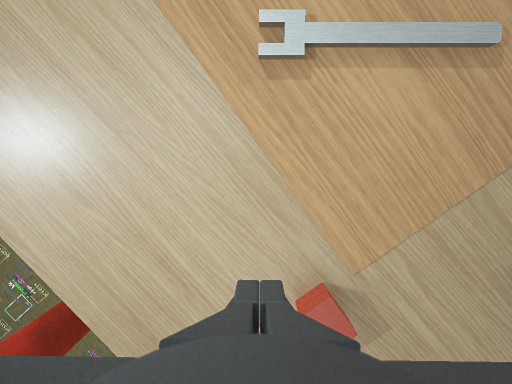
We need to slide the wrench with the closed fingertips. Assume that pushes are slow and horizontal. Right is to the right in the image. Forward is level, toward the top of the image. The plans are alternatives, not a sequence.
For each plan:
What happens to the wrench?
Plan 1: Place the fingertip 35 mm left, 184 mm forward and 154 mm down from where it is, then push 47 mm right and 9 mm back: It slides along with almost no turn.
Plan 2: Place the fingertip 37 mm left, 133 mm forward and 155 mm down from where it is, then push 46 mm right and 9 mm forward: It slides along with almost no turn.
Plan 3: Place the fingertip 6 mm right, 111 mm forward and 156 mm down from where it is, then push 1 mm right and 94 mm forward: It slides, and turns clockwise by about 30° (seen from above).
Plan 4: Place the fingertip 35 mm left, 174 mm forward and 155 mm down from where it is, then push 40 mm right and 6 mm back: It slides along with almost no turn.
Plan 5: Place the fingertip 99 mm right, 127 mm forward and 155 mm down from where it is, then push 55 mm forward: It slides, and turns counterclockwise by about 20° (seen from above).
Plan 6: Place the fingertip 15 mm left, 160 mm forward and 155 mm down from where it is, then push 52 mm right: It slides along with almost no turn.
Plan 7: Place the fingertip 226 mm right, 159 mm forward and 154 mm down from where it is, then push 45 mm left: It slides along with almost no turn.
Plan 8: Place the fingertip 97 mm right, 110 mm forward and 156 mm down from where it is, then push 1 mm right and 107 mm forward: It slides, and turns counterclockwise by about 30° (seen from above).
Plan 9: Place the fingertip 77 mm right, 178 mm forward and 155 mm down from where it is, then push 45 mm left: It slides along with almost no turn.
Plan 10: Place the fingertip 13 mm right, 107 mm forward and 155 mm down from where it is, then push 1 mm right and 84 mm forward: It slides, and turns clockwise by about 25° (seen from above).
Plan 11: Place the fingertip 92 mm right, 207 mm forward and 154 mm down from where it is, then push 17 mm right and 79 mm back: It slides, and turns clockwise by about 20° (seen from above).
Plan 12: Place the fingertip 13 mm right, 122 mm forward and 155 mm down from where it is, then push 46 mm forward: It slides, and turns clockwise by about 15° (seen from above).
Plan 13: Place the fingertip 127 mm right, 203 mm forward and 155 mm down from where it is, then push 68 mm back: It slides, and turns clockwise by about 25° (seen from above).
